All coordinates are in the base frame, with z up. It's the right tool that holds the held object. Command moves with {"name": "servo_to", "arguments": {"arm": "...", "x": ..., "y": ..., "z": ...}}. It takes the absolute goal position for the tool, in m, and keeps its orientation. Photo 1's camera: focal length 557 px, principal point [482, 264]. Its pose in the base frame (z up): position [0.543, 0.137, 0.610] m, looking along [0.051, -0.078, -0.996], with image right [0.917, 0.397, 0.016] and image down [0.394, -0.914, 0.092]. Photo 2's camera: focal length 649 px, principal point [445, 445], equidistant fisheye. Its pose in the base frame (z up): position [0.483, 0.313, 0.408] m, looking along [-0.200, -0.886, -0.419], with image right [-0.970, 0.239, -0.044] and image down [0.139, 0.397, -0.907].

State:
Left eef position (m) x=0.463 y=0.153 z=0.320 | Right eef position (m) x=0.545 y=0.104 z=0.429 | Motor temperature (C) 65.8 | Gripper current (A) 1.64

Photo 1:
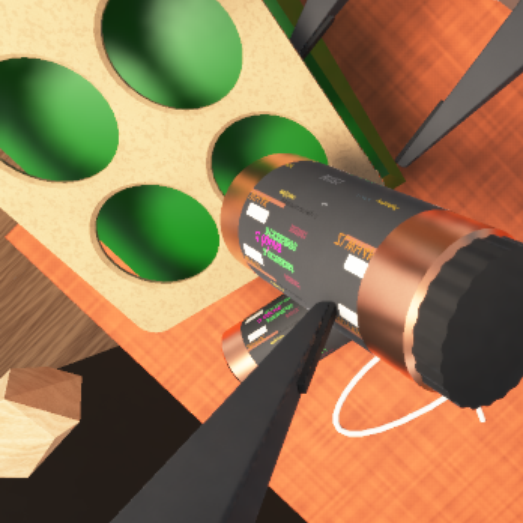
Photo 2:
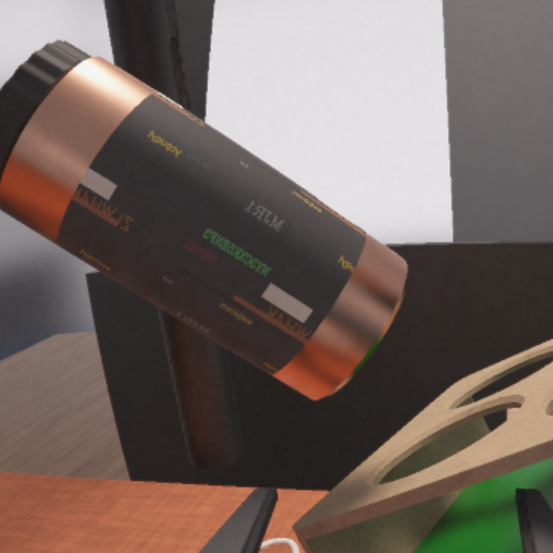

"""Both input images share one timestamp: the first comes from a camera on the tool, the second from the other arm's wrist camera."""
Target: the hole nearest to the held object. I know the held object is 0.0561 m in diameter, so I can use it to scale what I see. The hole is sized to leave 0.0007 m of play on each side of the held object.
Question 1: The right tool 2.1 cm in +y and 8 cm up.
{"name": "servo_to", "arguments": {"arm": "right", "x": 0.545, "y": 0.125, "z": 0.509}}
